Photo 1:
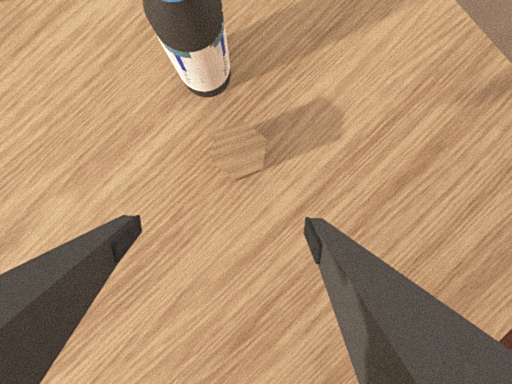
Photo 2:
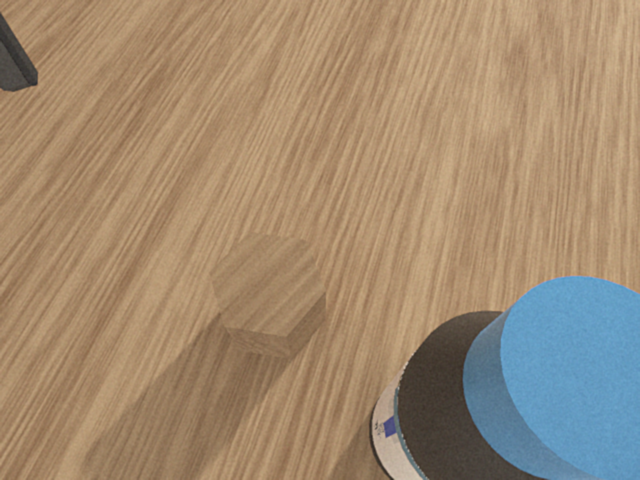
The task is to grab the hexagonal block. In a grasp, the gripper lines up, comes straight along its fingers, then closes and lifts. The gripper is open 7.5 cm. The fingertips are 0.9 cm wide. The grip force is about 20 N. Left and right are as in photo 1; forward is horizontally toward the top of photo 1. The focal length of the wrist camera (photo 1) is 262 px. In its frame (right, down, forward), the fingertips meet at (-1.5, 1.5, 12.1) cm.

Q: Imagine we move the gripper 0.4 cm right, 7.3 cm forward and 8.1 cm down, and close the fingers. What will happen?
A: It slips out as the fingers close.

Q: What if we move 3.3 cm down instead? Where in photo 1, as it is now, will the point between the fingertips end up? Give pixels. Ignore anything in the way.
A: (228, 216)

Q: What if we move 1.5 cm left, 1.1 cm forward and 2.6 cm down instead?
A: (200, 198)

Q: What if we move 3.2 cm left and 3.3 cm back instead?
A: (154, 295)

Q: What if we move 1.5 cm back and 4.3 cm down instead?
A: (229, 238)
